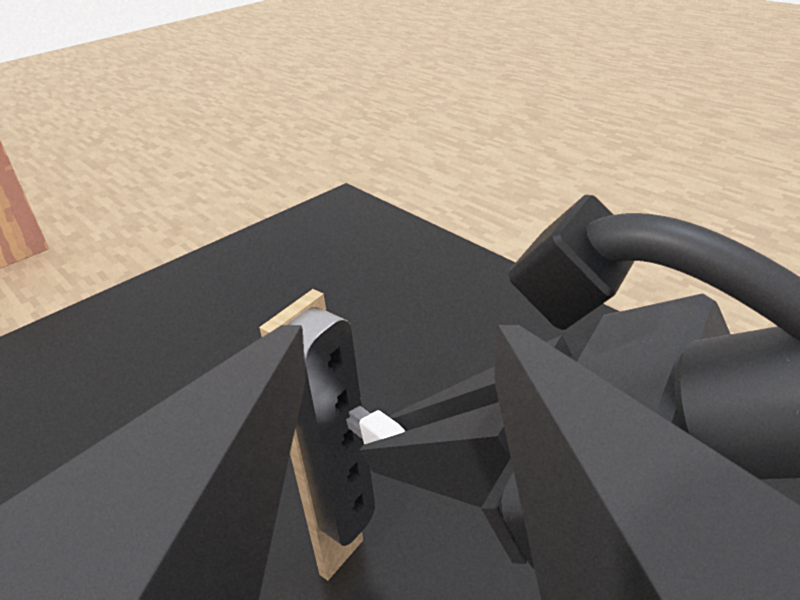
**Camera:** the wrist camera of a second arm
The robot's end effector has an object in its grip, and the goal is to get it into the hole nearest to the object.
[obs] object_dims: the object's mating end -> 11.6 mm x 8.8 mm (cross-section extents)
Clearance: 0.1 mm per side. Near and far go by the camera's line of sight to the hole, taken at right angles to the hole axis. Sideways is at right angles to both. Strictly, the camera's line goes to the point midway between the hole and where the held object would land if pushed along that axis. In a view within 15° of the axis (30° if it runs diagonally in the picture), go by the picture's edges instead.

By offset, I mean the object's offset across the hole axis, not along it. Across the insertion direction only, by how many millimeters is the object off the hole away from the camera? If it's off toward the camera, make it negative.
+6.7 mm
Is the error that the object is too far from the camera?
Yes
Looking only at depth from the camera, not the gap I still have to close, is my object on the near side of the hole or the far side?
It's on the far side.
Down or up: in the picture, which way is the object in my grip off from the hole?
down
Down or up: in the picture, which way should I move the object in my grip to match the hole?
up
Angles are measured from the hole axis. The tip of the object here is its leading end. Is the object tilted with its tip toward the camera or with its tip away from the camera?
It's tilted 21° with its tip away from the camera.
